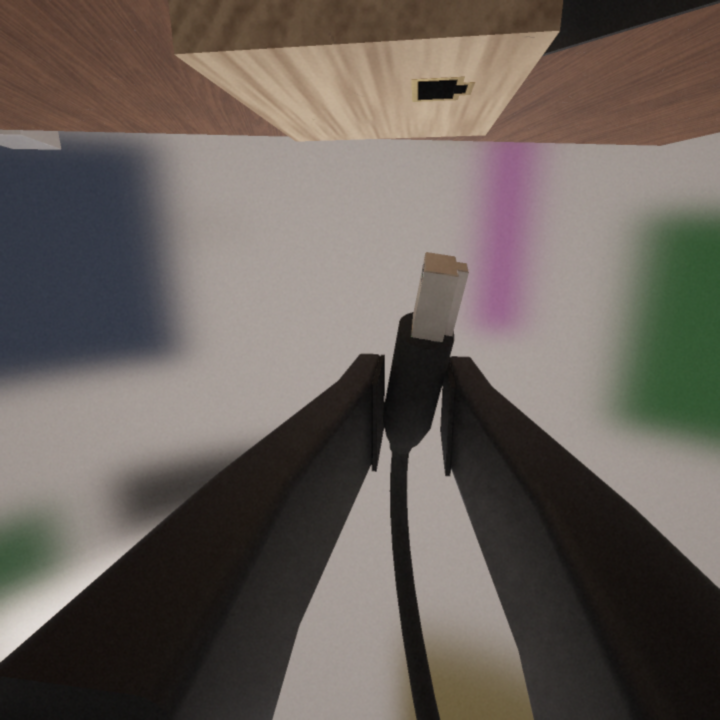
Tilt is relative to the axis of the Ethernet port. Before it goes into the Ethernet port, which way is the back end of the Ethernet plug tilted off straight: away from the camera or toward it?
The back end is tilted 15.1° away from the camera.
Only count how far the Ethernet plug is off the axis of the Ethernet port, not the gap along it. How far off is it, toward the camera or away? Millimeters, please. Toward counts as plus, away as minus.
+6.5 mm
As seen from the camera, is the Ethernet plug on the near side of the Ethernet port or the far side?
near
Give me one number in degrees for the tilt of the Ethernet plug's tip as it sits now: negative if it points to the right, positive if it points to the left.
-9.3°
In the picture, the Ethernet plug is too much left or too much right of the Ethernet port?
Too much right
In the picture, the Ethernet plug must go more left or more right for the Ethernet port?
More left
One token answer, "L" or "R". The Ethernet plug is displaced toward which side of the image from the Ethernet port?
R
